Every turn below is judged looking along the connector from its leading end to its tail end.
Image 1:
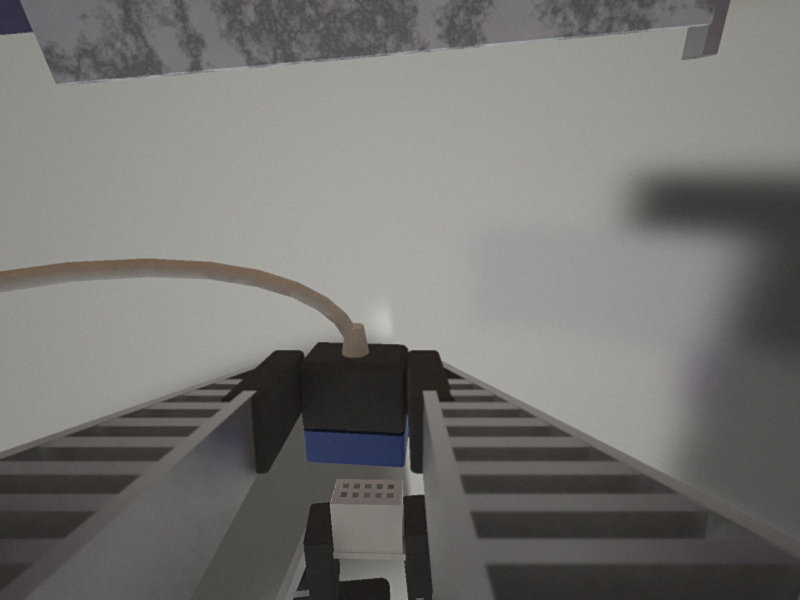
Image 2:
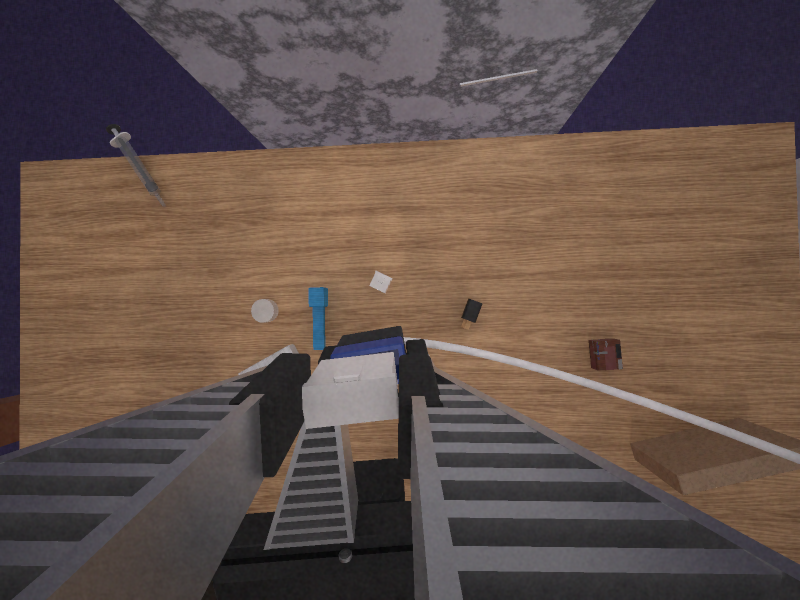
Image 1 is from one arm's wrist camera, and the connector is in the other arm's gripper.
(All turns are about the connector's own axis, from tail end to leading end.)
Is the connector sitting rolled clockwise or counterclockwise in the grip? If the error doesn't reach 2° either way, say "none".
clockwise

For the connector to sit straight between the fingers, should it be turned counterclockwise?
yes

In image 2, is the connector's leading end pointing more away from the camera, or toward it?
away
